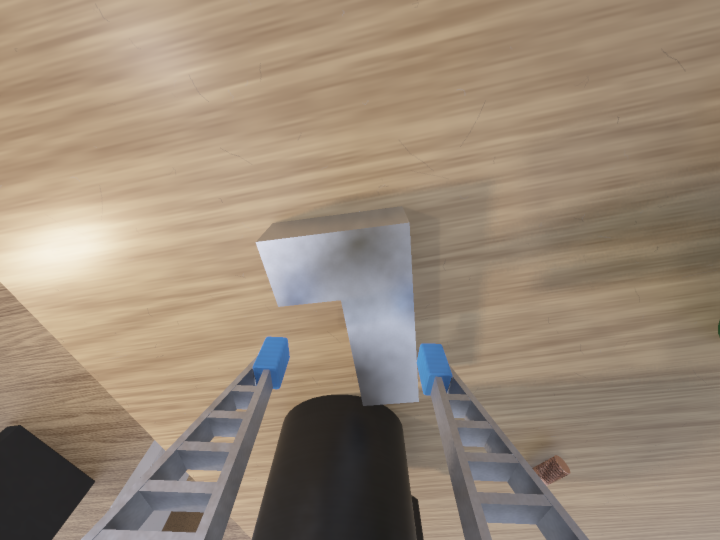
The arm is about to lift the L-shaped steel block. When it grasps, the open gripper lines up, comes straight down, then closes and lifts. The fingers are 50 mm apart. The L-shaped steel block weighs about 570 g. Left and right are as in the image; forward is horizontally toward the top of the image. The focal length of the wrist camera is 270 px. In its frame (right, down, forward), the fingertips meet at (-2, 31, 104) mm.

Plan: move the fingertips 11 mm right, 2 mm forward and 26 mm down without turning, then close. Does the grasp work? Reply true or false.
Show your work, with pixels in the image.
Open fingertips: (325, 303) and (432, 307)
Their height above the table: 7 mm
Way in: clear.
The fingers overlap it by 13 mm from their tips.
Width at the pads: 30 mm
Once gripped, the pads press on it about 10° from head-on.
Weight: about 570 g
Center of mass: (365, 307), 5 mm horizontally from the middle of where it's gripped
The pads can hold that.
Answer: true
